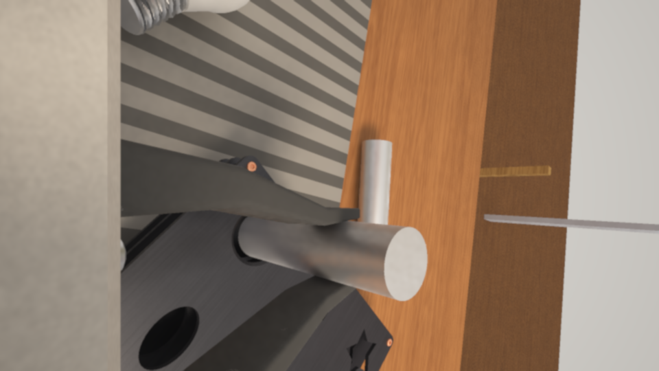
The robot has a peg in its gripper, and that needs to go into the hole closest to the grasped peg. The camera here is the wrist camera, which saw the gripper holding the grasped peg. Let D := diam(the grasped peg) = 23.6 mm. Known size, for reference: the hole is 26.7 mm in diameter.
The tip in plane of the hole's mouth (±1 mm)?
Yes
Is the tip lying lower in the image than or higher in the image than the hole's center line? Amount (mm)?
Higher, 1 mm
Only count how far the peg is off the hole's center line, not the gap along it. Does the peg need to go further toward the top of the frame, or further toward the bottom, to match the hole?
Further toward the bottom
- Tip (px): x=259, y=234
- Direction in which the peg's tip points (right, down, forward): [-0.68, 0.00, 0.73]
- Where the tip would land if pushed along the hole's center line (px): x=259, y=234
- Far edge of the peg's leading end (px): x=277, y=238
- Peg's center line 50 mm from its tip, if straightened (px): x=322, y=246
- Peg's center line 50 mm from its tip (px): x=322, y=246
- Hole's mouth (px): x=258, y=237
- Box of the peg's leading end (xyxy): [238, 212, 278, 257]
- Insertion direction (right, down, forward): [-0.68, 0.00, 0.73]
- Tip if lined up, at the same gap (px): x=258, y=237
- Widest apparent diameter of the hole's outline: 52 px
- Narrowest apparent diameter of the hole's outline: 44 px
